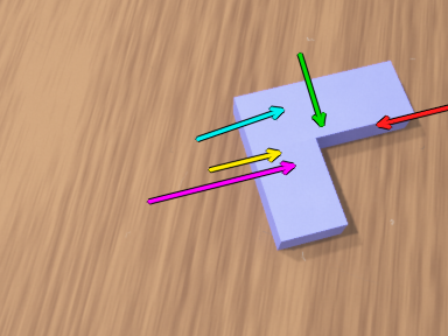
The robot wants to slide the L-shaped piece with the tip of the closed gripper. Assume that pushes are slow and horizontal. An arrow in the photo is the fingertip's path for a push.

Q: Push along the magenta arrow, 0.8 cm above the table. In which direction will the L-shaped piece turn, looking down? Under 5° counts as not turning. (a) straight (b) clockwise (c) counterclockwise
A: c
